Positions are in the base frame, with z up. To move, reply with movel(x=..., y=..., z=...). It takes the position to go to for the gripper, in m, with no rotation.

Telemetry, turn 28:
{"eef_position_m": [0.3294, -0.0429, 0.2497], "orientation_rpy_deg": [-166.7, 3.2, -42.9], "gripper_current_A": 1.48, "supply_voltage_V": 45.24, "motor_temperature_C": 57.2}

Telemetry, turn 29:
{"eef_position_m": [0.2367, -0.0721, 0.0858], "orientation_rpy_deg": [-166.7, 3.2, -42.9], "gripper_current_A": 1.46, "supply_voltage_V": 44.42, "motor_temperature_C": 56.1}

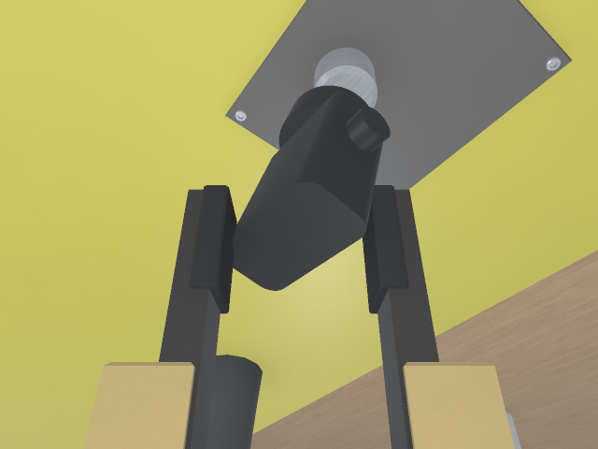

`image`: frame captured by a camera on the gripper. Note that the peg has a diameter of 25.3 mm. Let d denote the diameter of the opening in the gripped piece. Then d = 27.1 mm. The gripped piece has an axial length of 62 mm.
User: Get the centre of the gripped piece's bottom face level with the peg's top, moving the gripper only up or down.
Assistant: movel(x=0.2367, y=-0.0721, z=0.0713)
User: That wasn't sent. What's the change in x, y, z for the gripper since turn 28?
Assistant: [-0.0927, -0.0292, -0.1639]
